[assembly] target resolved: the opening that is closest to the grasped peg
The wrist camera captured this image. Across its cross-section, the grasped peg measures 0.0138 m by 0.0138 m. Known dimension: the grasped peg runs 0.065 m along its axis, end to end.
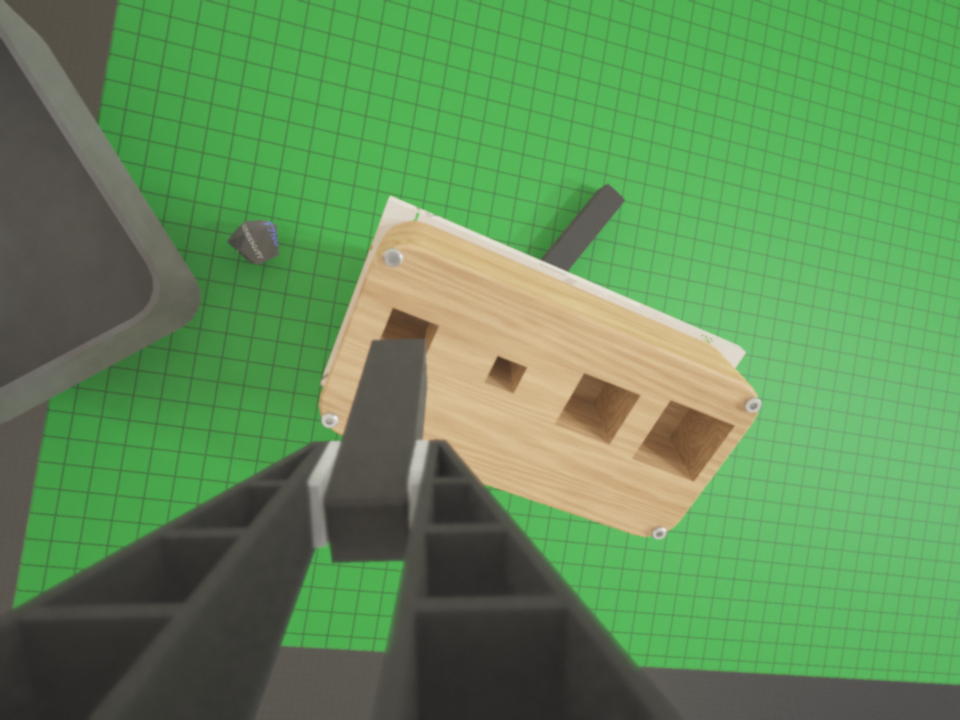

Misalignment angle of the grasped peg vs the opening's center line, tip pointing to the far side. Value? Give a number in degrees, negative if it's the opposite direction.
1
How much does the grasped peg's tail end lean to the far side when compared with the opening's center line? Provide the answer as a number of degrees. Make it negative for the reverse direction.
-1
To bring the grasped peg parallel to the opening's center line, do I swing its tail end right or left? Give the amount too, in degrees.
Left, 1°
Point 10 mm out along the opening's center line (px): (404, 351)
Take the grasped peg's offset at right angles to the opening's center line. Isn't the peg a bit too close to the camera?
Yes
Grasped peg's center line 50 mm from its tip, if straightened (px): (375, 480)
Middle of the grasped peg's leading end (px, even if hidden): (400, 361)
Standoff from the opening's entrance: 24.0 mm
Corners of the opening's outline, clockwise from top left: (392, 307), (439, 325), (421, 366), (375, 349)
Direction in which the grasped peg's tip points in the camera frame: [-0.04, -0.43, 0.90]
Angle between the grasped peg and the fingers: 12°
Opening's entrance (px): (407, 337)
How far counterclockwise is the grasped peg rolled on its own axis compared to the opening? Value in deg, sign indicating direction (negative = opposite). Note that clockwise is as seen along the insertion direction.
24
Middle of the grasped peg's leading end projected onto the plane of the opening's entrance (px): (408, 325)
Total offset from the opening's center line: 3.8 mm
